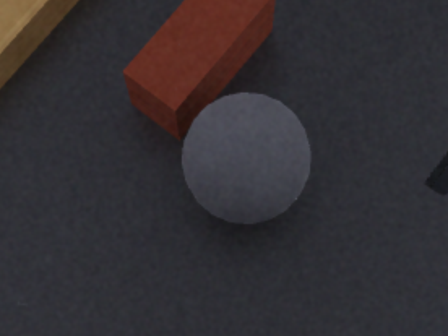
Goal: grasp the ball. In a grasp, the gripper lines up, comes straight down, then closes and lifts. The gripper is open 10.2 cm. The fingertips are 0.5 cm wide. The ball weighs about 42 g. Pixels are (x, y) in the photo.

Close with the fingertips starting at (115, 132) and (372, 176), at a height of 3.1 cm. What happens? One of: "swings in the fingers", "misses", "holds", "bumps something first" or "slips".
holds
